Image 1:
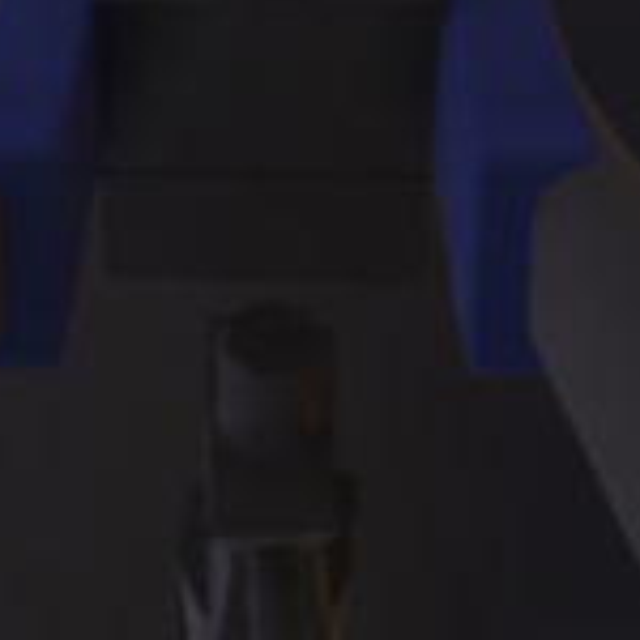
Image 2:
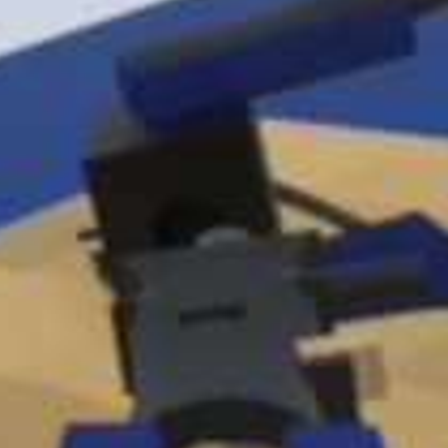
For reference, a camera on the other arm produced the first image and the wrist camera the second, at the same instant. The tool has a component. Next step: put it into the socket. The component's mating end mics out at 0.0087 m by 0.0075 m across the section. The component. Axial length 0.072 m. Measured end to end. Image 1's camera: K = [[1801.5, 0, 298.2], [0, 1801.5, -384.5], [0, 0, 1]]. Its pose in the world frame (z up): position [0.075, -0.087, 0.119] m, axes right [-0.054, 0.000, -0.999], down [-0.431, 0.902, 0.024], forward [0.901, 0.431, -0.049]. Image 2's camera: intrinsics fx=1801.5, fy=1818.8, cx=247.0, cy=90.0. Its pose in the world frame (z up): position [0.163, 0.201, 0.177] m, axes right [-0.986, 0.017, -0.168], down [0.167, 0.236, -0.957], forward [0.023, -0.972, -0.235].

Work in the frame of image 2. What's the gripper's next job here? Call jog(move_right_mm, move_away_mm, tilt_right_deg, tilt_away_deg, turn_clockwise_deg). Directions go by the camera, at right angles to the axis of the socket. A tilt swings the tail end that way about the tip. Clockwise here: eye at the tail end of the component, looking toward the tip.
jog(-4.2, 0.7, 1, 0, -4)
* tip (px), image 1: (270, 337)
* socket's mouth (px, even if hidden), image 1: (267, 179)
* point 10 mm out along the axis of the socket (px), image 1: (266, 280)
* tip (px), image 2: (225, 260)
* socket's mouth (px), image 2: (188, 233)
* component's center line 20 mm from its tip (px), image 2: (224, 325)
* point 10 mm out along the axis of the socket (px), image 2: (186, 261)
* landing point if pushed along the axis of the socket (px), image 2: (225, 228)
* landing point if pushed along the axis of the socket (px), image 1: (272, 221)
